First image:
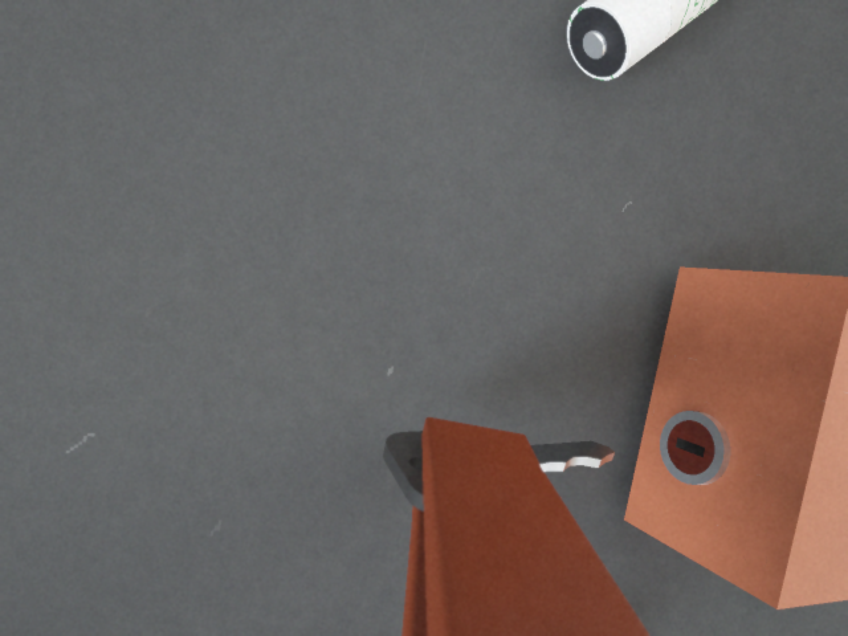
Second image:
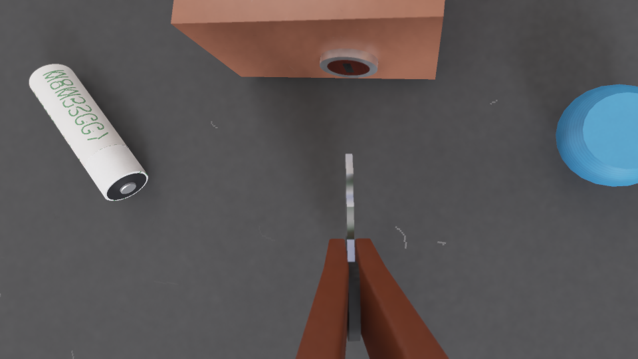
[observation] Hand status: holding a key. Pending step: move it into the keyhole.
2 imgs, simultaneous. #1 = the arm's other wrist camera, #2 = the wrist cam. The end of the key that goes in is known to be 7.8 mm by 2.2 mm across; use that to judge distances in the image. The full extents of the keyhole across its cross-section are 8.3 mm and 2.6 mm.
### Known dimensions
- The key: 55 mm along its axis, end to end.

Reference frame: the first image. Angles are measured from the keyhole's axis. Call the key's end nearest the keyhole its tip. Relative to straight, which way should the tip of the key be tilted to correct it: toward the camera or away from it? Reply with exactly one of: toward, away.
away

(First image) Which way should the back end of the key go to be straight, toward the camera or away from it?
Toward the camera, by 2°.

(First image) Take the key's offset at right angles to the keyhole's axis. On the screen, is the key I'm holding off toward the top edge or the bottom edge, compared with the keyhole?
bottom

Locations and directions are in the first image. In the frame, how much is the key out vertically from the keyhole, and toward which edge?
3 mm, toward the bottom edge

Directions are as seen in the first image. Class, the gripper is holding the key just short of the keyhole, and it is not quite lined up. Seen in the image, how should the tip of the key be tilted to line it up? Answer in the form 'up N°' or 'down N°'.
down 6°

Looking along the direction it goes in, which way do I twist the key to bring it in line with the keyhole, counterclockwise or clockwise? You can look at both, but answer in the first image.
Twist it 15° counterclockwise.

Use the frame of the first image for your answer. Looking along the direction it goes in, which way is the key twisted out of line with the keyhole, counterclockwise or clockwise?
It's twisted 15° clockwise out of line.
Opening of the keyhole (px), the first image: [690, 447]
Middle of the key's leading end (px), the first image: [610, 453]
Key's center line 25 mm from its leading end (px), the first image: [523, 460]
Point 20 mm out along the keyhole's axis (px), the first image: [635, 443]
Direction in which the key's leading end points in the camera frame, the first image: [0.89, 0.04, 0.45]
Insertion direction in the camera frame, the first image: [0.87, 0.16, 0.46]
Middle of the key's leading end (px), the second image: [348, 154]
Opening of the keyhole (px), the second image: [348, 68]
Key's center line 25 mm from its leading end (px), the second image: [349, 234]
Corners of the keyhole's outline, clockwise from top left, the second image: [341, 63], [350, 63], [354, 72], [346, 72]
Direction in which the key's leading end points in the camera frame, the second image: [-0.01, -1.00, 0.08]
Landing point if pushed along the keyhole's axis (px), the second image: [356, 67]
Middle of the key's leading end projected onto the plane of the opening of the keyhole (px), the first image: [688, 458]

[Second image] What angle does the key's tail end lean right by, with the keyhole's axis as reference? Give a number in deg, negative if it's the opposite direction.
+6

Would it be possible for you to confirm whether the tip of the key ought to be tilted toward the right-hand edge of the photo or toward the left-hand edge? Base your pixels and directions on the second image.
It ought to be tilted toward the right-hand edge.
